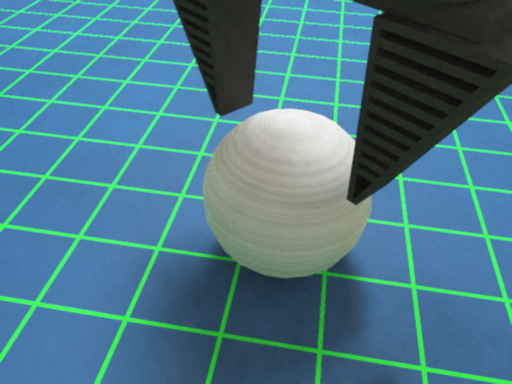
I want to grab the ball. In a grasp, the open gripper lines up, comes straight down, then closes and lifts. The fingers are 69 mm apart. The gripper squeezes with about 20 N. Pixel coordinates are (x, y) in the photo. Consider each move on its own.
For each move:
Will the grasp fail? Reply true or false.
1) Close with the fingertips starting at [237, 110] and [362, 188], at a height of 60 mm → true
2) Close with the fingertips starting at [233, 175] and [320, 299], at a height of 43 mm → true
